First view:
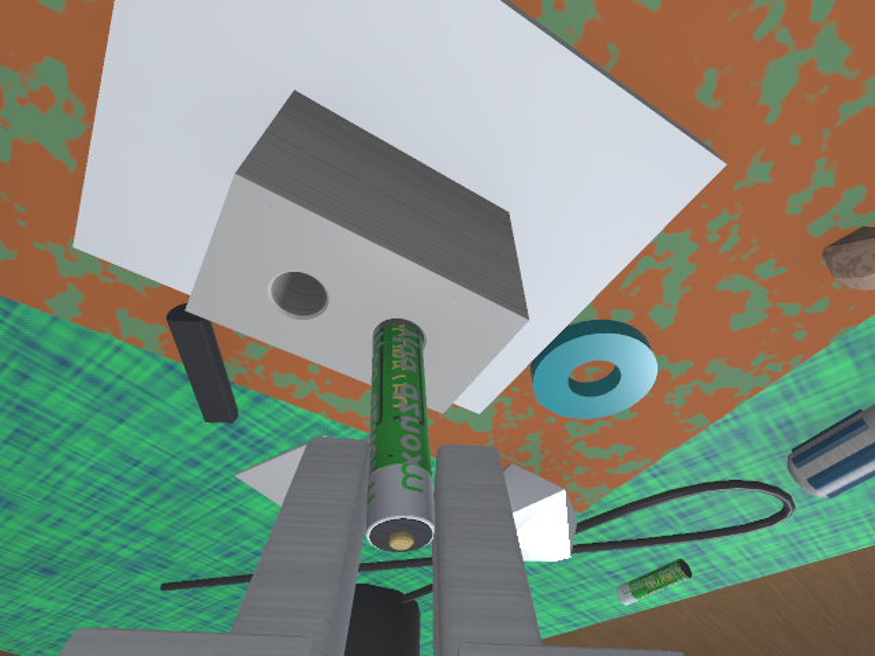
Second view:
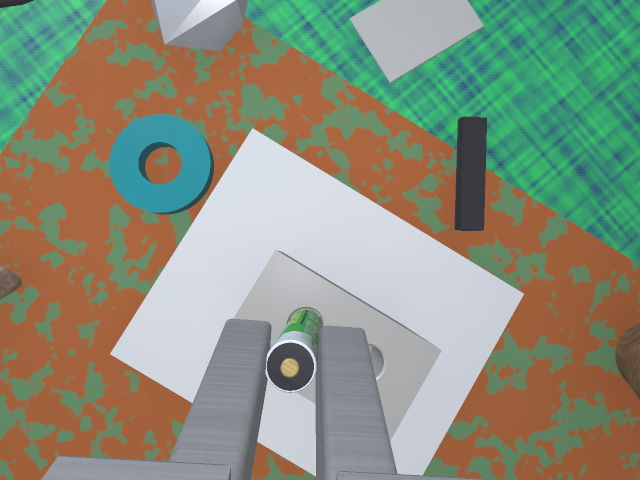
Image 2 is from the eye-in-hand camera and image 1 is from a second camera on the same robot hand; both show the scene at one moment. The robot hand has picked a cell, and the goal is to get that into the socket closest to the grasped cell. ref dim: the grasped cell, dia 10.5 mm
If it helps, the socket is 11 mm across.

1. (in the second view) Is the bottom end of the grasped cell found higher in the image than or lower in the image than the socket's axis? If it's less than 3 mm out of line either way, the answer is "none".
none

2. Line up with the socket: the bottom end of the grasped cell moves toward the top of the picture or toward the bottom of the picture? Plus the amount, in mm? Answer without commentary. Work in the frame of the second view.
Down, 0.1 mm

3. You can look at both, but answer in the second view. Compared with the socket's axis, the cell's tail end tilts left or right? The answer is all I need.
Left
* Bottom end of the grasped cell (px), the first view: (397, 341)
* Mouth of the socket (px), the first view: (397, 339)
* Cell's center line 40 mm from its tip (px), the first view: (400, 512)
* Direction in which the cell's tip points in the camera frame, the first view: [-0.07, -0.64, 0.76]
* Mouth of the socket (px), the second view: (305, 326)
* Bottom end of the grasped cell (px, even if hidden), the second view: (305, 326)
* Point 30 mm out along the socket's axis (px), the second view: (307, 348)
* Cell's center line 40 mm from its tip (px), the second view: (292, 361)
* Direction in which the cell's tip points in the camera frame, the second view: [0.03, 0.04, 1.00]
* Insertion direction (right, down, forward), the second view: [-0.05, 0.05, 1.00]
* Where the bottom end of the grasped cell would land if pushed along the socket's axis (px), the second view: (305, 326)
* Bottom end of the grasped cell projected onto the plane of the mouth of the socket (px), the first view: (397, 340)
